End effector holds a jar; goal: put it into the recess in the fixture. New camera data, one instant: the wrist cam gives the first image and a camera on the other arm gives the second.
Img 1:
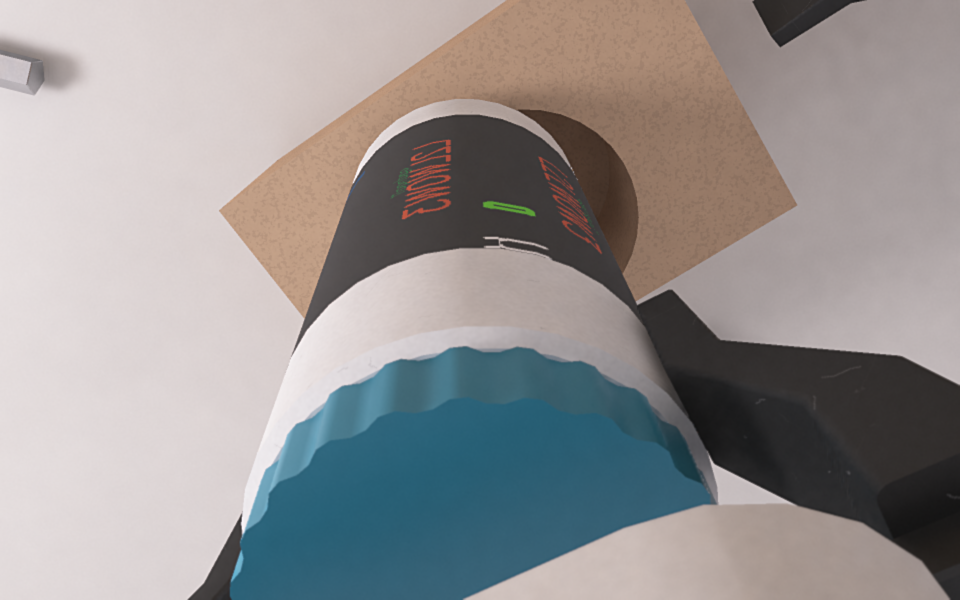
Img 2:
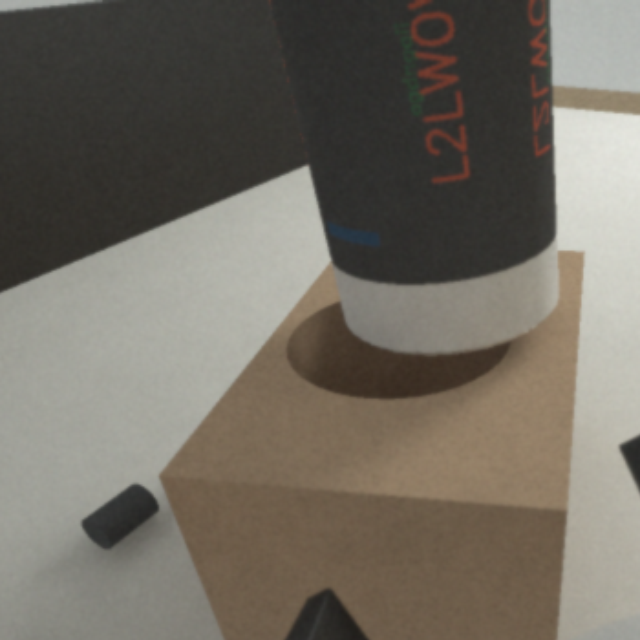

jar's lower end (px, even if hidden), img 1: (465, 211)
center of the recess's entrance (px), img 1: (525, 224)
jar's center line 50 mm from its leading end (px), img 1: (468, 279)
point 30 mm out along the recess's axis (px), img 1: (529, 254)
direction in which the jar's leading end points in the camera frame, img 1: [-0.04, -0.41, 0.91]
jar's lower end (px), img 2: (452, 305)
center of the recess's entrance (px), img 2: (400, 337)
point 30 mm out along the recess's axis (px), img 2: (390, 240)
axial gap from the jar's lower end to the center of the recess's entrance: 5.6 mm
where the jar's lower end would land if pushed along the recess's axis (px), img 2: (453, 321)
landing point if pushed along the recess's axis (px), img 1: (465, 207)
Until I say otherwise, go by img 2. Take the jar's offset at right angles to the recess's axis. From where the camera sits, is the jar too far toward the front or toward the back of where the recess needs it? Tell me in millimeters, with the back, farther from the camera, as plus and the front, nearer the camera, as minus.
+8.1 mm
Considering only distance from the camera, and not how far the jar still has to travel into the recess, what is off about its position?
It is too far from the camera
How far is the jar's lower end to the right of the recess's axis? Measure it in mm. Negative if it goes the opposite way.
16.6
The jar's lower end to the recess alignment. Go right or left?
left
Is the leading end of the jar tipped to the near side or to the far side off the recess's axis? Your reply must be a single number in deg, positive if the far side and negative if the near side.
-1
